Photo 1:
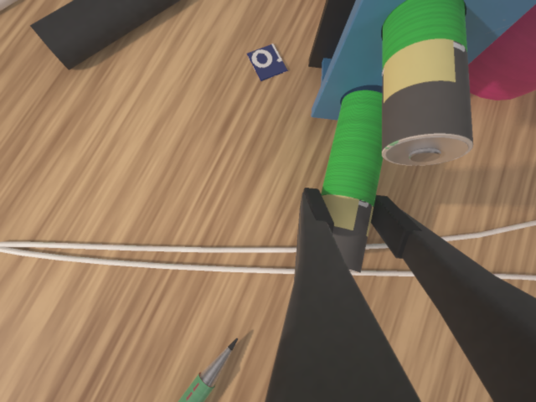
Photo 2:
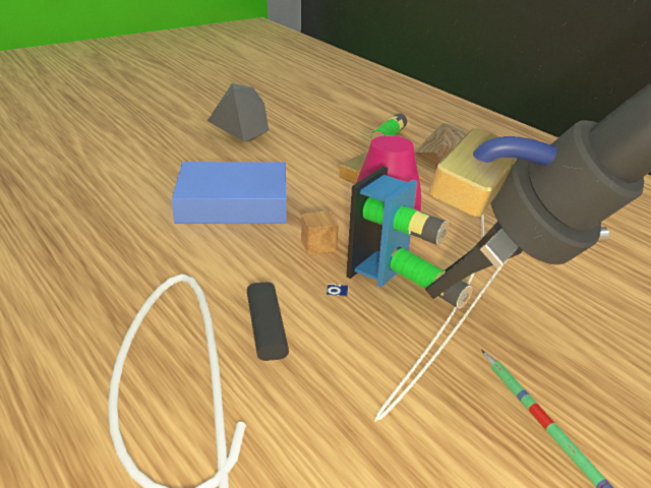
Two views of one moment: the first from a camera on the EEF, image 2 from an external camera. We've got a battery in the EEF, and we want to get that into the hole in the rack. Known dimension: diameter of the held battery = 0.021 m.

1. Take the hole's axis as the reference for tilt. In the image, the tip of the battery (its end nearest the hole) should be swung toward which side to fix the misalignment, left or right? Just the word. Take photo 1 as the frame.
left

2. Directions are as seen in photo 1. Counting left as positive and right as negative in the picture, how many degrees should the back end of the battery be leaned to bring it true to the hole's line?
-9°

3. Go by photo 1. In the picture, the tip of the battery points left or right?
right
